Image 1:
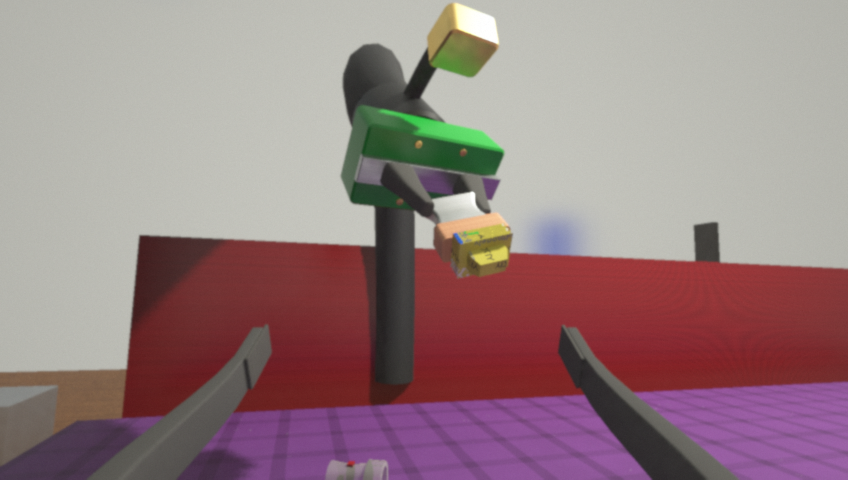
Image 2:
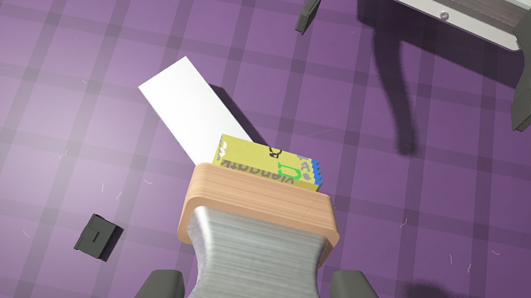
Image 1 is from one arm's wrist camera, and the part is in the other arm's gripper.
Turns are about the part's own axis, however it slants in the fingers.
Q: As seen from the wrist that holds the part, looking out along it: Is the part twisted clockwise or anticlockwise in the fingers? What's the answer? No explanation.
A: clockwise
